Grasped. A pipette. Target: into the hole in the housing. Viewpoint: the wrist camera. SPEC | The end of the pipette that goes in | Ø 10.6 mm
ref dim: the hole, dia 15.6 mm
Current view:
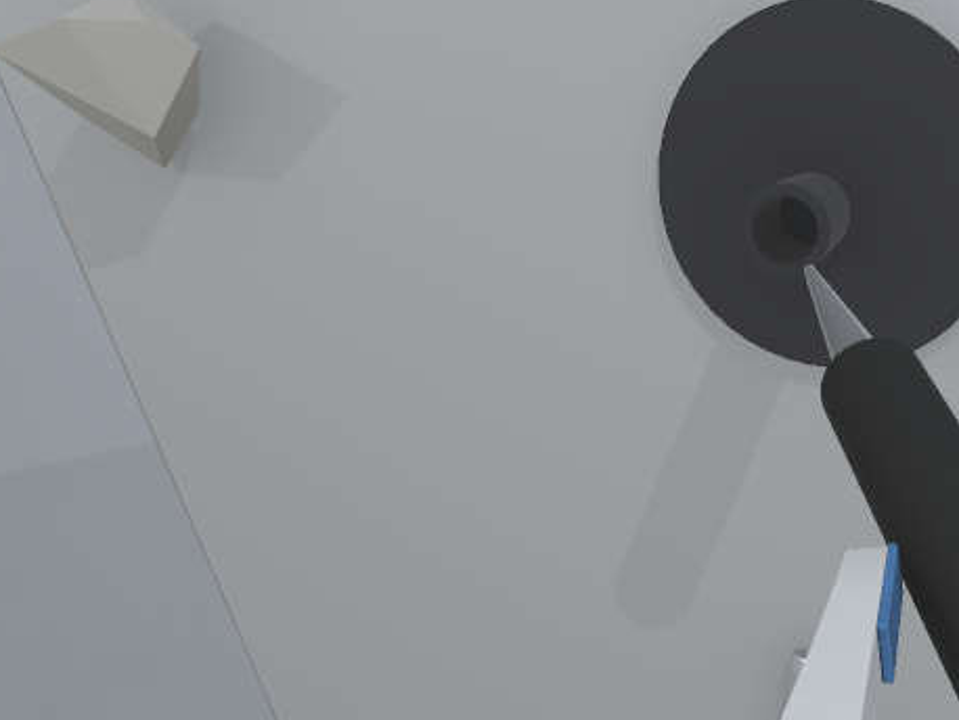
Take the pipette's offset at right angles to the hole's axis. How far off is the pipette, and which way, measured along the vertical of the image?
4.0 mm toward the bottom

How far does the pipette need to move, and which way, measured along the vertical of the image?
4.0 mm toward the top

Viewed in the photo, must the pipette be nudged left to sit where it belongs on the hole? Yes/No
Yes

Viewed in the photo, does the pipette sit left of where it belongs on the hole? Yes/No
No

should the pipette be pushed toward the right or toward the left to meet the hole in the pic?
toward the left

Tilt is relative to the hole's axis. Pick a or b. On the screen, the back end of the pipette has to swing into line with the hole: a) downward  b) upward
b

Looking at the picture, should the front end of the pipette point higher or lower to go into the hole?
lower

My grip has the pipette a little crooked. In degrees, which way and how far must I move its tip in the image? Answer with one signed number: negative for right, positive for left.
-17°

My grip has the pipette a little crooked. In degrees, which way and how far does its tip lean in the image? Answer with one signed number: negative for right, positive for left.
17°
